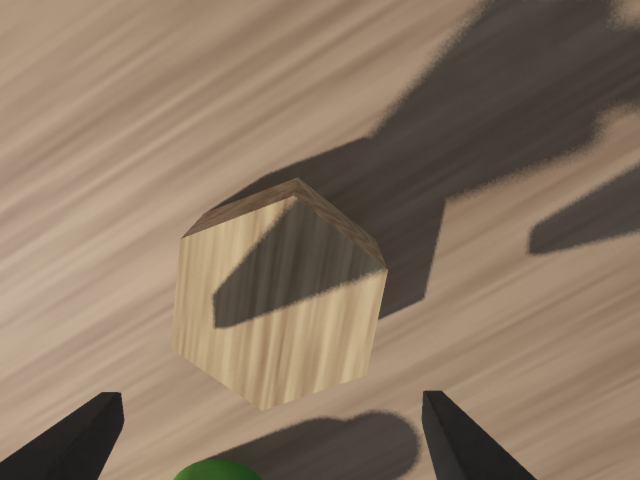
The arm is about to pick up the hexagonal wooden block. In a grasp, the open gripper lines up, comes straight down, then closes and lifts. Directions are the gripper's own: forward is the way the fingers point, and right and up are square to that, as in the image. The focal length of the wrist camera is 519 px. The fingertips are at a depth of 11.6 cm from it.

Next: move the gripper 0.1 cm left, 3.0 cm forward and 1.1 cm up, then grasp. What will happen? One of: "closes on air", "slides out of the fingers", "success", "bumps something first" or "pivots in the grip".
success

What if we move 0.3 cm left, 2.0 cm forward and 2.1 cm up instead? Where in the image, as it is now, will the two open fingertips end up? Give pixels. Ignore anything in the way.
(131, 287) and (400, 286)
